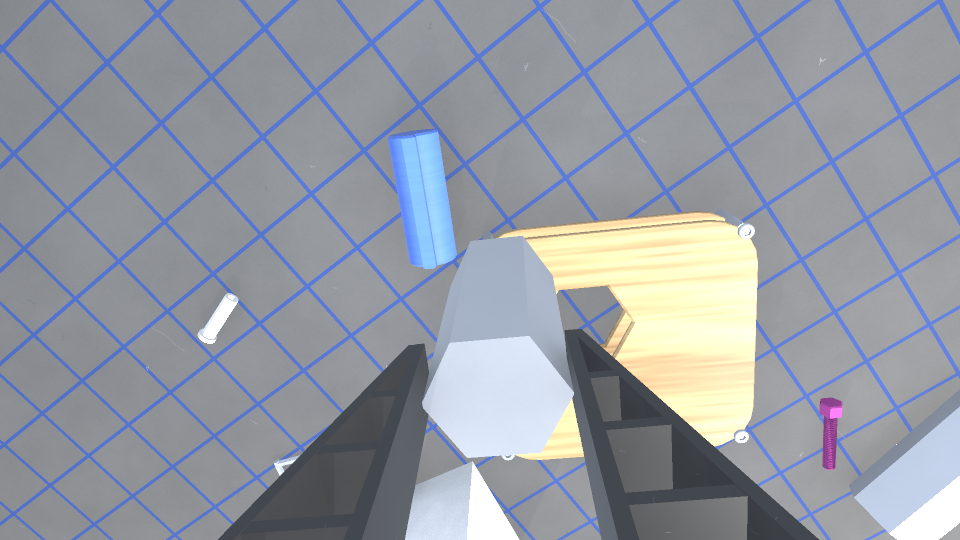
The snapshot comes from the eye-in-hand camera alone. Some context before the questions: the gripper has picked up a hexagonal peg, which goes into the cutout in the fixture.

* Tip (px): x=501, y=280
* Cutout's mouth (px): x=585, y=326
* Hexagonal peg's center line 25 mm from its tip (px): x=500, y=306
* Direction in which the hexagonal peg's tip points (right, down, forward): [0.05, -0.34, 0.94]
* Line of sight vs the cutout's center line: 25°
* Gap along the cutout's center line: 17 mm
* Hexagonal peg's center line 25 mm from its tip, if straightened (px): x=501, y=303
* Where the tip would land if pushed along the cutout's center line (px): x=501, y=267
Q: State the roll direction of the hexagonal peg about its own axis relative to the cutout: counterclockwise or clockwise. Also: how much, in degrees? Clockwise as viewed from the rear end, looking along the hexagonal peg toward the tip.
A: 1° counterclockwise
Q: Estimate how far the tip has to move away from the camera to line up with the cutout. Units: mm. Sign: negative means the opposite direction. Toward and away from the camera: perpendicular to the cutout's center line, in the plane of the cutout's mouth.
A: 33
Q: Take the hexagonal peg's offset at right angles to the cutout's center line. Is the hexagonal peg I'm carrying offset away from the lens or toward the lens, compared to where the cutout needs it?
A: It's offset toward the lens.
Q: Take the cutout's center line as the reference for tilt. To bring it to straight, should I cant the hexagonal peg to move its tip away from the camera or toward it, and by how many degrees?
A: Tip away from the camera, 2°
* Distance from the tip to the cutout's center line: 45 mm
